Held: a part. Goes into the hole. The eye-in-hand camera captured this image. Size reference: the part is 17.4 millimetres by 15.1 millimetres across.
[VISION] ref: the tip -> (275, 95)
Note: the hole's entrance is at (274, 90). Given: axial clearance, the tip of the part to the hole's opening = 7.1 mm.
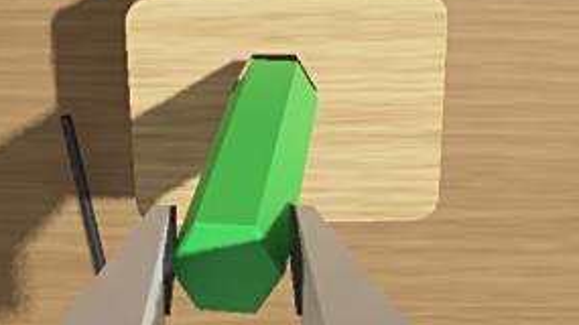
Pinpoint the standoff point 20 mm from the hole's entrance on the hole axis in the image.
(278, 118)

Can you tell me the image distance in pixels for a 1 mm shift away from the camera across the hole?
4.7

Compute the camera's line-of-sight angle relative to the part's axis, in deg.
24 deg

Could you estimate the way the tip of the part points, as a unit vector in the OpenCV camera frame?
[0.14, -0.46, 0.88]

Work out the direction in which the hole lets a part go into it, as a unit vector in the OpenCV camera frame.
[-0.01, -0.35, 0.94]

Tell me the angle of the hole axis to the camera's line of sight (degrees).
16 deg

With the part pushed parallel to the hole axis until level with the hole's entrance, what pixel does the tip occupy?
(273, 86)

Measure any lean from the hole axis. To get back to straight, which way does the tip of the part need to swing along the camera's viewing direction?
Away from the camera

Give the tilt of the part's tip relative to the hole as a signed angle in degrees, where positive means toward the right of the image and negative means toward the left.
+9°
